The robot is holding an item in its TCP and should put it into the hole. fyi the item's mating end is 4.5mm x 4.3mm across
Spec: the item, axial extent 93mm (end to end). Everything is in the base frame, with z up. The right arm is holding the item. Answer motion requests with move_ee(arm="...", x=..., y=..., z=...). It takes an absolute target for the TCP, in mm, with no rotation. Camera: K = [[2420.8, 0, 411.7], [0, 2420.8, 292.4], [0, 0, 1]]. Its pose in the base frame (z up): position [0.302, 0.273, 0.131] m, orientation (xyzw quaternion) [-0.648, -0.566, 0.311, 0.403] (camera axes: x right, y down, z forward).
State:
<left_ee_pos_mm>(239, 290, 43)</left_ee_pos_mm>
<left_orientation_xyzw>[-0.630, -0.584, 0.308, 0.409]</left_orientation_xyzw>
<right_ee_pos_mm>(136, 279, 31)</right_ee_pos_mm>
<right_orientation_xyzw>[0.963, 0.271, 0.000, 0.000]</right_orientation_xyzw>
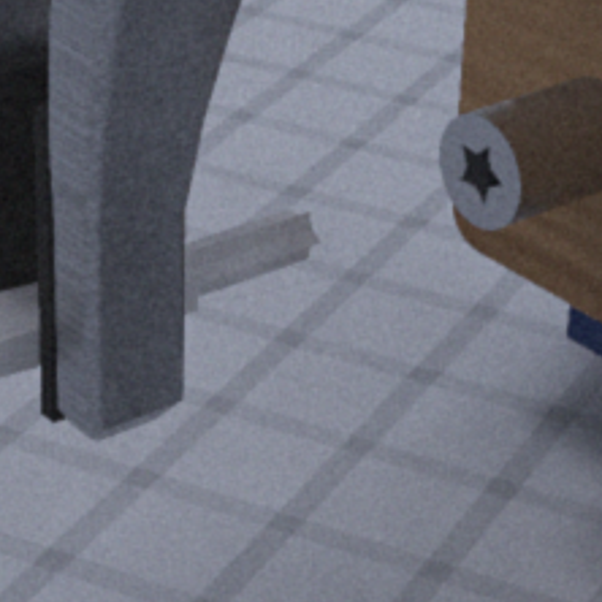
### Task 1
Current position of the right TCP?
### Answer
(136, 279, 31)
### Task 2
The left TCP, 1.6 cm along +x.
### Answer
move_ee(arm="left", x=255, y=290, z=43)
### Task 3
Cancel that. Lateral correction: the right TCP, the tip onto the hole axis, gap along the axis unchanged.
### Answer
move_ee(arm="right", x=136, y=279, z=31)
